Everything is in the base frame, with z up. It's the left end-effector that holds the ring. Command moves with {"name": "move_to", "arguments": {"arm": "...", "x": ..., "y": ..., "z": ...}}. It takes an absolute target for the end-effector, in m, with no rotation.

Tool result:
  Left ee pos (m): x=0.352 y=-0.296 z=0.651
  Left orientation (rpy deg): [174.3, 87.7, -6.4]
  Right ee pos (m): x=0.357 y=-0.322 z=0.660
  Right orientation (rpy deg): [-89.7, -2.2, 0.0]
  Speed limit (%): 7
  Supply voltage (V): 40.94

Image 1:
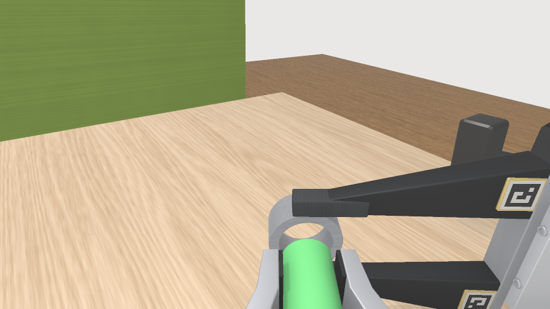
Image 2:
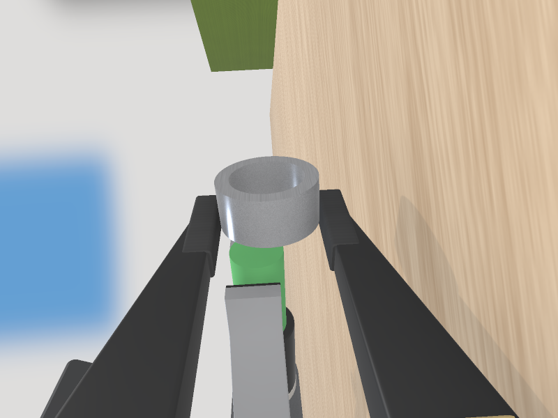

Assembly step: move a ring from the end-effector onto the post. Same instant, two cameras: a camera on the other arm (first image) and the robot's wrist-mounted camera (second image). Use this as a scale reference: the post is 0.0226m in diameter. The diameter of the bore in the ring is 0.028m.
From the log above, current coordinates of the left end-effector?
x=0.352 y=-0.296 z=0.651
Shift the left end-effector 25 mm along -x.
{"name": "move_to", "arguments": {"arm": "left", "x": 0.327, "y": -0.296, "z": 0.651}}
